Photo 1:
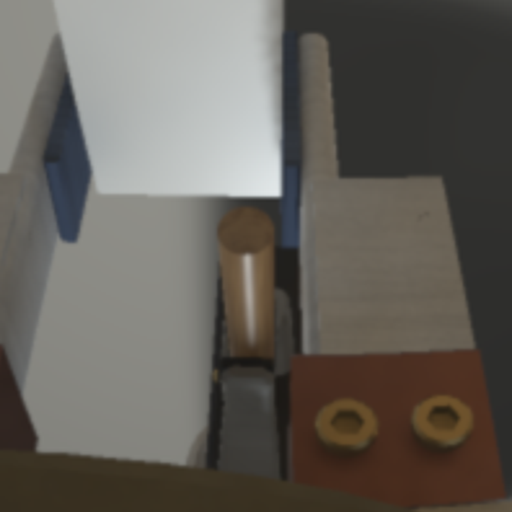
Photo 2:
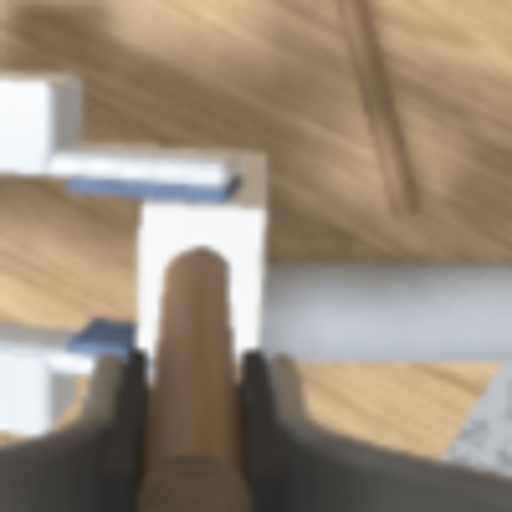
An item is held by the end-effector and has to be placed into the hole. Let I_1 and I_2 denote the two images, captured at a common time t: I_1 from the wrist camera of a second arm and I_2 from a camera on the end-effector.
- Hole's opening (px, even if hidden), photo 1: (203, 143)
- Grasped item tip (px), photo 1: (245, 230)
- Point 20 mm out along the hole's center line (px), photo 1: (210, 219)
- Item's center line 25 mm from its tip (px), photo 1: (248, 296)
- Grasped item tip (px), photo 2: (195, 281)
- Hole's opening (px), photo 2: (202, 277)
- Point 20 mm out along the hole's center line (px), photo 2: (195, 313)
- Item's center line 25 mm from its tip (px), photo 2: (195, 336)
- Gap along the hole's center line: 2.3 cm
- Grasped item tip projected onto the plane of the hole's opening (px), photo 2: (203, 242)
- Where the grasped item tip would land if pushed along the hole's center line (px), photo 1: (242, 143)

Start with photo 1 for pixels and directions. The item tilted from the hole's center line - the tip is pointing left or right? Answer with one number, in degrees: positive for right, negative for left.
-0.3

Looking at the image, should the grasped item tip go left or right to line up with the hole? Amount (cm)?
0.6 cm left

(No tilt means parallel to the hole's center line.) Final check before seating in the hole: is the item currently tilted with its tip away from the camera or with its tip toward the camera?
It is tilted with its tip 3.0° toward the camera.
